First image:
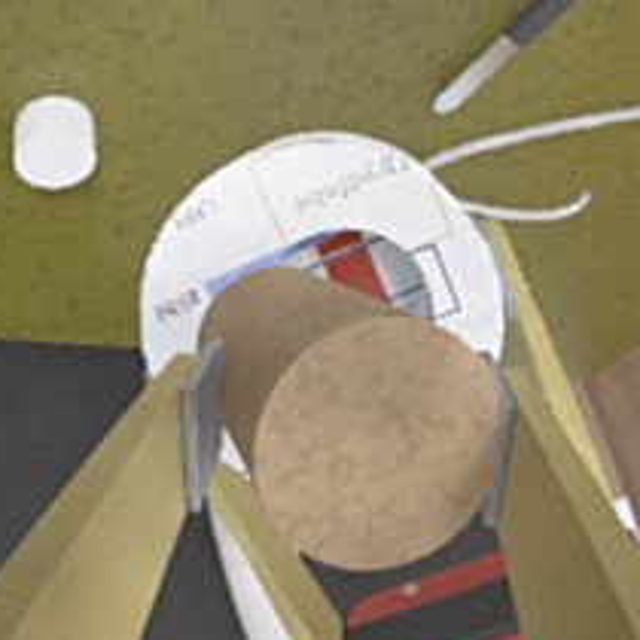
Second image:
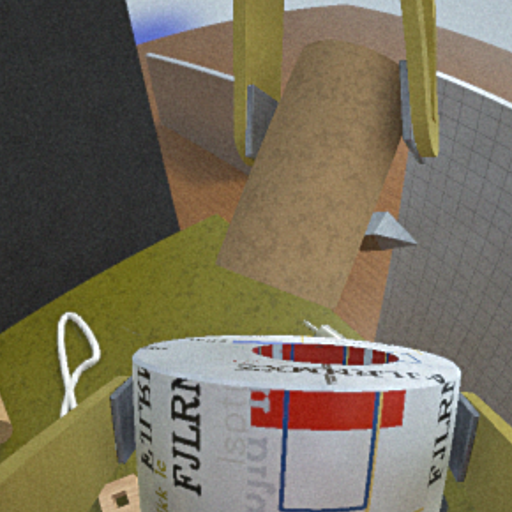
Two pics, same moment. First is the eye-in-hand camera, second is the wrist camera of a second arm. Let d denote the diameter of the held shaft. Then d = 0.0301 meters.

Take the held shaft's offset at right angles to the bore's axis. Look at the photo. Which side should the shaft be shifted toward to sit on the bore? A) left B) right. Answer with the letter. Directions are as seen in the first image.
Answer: B

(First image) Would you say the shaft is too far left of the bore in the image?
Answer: Yes

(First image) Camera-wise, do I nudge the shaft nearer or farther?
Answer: nearer

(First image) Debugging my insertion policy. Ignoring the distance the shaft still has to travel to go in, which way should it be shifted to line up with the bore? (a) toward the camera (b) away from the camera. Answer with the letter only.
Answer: a

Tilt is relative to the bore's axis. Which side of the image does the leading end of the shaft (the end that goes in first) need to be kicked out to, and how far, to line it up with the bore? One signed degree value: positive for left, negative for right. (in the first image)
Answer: -16°

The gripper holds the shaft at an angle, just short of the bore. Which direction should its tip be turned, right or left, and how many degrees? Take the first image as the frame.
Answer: Right, 16 degrees

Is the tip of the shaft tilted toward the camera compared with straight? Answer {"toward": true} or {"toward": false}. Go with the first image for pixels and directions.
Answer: {"toward": false}

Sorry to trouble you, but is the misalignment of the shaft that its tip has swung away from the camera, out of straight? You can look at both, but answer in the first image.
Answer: Yes
